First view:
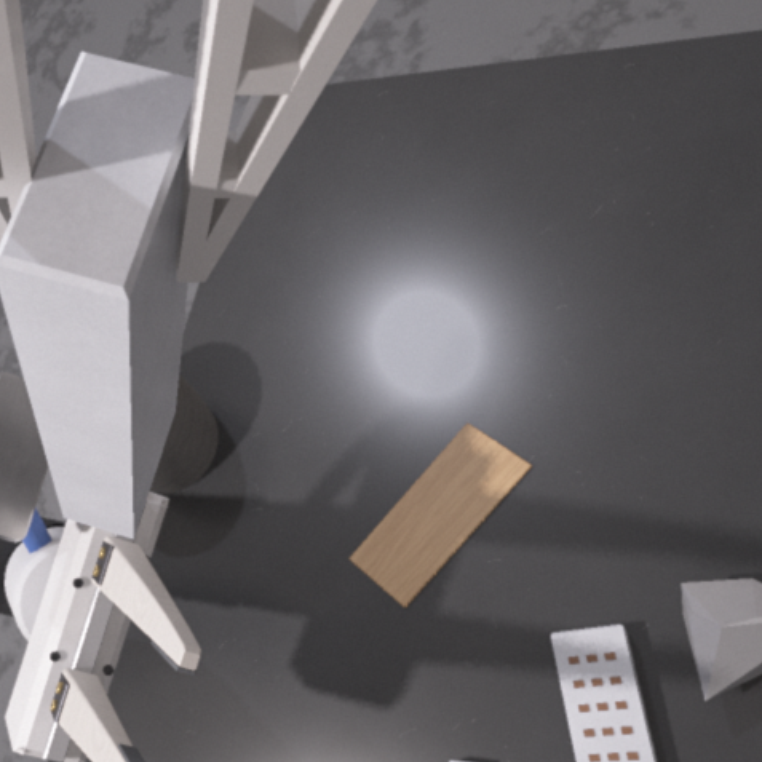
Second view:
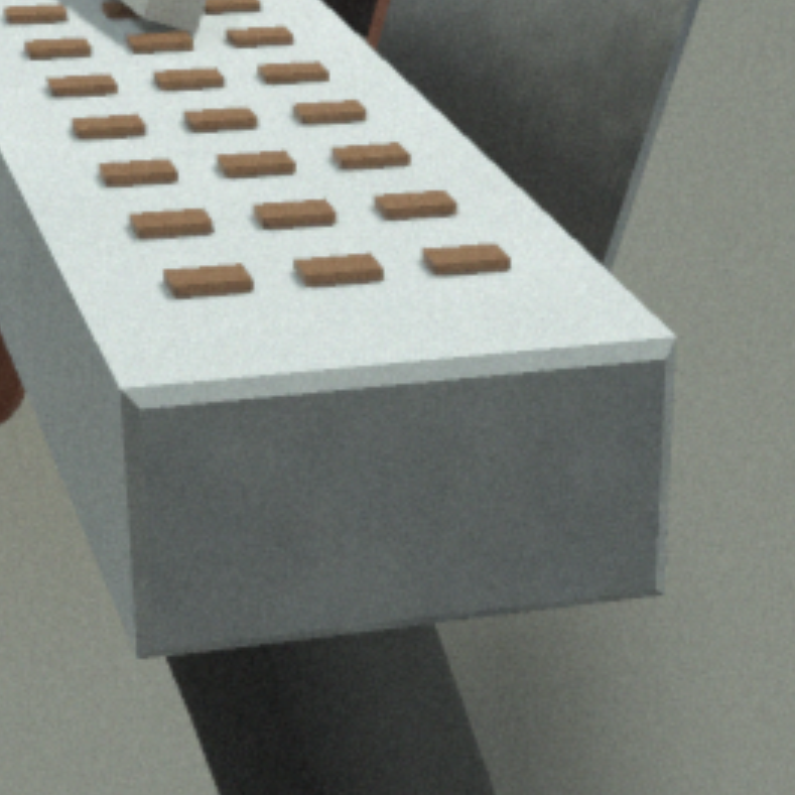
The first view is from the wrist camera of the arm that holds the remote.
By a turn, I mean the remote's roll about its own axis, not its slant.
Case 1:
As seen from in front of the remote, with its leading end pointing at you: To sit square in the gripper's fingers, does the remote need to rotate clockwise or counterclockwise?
clockwise
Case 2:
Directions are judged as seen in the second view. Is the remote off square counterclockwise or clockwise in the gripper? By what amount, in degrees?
18° counterclockwise
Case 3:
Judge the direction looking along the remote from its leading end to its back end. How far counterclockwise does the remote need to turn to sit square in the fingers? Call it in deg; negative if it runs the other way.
-18
